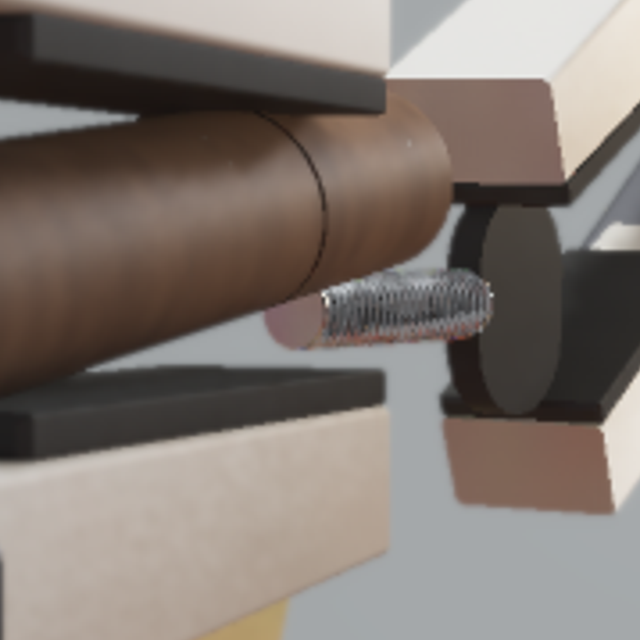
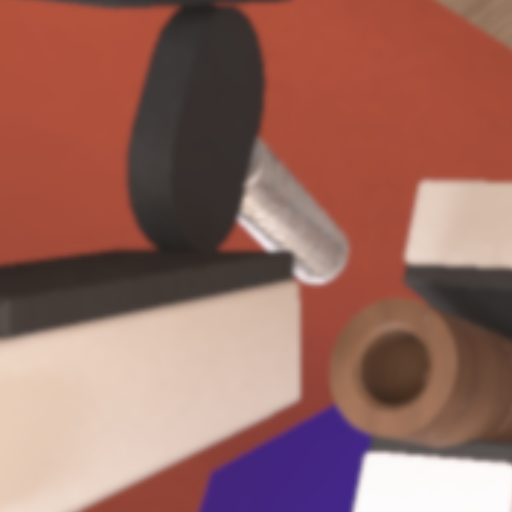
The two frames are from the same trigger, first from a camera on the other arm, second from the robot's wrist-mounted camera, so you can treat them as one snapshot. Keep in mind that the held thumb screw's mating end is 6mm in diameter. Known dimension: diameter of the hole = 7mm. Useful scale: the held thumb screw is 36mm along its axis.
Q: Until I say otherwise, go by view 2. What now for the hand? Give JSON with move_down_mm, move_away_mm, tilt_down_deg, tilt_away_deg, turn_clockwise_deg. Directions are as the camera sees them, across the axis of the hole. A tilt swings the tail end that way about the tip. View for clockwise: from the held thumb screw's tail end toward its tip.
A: {"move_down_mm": 7.4, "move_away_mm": -10.4, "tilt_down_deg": 11, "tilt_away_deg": 4, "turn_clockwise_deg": 0}
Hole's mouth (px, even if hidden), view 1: (370, 178)
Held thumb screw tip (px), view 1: (292, 310)
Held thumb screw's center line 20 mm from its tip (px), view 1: (446, 304)
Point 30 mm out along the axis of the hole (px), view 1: (542, 138)
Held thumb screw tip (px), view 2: (319, 254)
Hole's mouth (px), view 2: (392, 366)
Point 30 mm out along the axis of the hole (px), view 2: (224, 317)
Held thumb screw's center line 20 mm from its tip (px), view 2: (242, 172)
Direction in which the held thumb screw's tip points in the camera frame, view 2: [0.15, 0.43, 0.89]
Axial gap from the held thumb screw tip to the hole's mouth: 2 mm
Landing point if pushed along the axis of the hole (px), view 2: (327, 258)
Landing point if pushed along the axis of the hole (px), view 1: (280, 315)
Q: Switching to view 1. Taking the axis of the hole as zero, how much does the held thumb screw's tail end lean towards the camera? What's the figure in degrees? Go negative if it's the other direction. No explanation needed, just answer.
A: 4.4
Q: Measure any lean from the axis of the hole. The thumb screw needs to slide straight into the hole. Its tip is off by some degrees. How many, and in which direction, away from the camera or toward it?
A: 4.4 degrees, away from the camera.
